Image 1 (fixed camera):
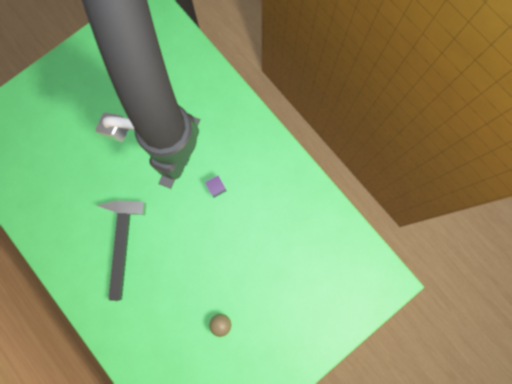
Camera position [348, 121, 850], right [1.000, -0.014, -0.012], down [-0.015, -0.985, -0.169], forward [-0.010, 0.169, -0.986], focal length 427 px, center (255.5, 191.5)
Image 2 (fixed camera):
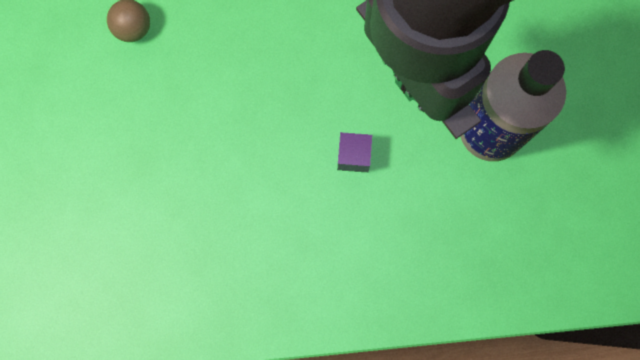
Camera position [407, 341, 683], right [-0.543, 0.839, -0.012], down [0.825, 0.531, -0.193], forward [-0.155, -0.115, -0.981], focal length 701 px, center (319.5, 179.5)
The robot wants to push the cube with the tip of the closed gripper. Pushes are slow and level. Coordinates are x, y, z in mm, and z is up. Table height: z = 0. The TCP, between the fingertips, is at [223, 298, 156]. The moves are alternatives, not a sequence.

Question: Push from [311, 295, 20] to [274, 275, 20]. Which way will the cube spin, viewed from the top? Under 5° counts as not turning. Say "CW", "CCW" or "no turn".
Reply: CW

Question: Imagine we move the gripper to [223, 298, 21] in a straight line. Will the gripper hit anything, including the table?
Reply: No

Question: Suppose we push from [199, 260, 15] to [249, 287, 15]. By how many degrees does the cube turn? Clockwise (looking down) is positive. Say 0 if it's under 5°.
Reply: 40

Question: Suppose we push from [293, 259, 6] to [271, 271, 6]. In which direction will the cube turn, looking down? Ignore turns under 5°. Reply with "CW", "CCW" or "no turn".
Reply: CCW

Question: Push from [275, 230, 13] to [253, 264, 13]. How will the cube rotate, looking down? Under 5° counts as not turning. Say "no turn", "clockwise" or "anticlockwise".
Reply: clockwise
